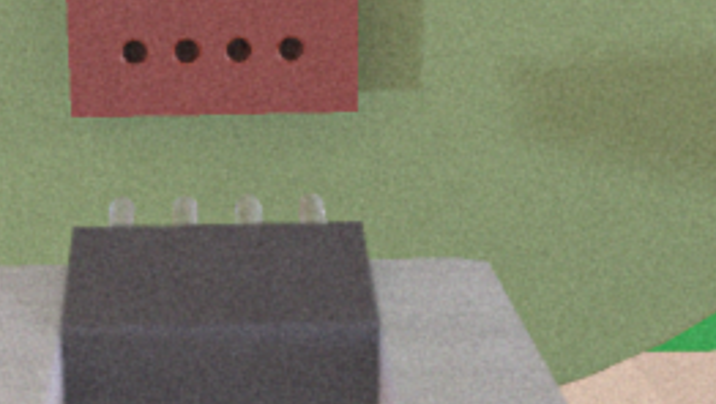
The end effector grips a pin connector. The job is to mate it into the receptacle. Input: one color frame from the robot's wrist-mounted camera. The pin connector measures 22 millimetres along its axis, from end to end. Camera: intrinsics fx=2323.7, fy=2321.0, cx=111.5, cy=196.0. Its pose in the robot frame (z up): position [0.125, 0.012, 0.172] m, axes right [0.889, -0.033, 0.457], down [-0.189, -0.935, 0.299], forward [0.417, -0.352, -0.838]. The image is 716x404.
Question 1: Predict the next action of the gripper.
It's lined up and straight, so push it straight in.
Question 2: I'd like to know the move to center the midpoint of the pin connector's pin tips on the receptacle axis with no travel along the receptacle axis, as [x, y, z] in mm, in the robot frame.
[0.0, 0.1, 0.0]
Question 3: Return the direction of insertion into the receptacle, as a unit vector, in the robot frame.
[0.49, 0.00, -0.87]
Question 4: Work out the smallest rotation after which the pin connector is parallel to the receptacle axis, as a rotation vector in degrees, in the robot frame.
[0, 0, 0]
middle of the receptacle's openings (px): (213, 51)
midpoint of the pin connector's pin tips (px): (216, 206)
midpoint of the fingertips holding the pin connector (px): (218, 294)
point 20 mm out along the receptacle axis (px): (214, 151)
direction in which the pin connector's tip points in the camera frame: [0.03, -0.35, 0.94]
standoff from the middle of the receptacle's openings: 28.8 mm
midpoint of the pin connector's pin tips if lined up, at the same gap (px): (215, 204)
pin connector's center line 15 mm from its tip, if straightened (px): (218, 314)
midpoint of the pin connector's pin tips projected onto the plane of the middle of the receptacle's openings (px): (213, 53)
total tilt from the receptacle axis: 0°
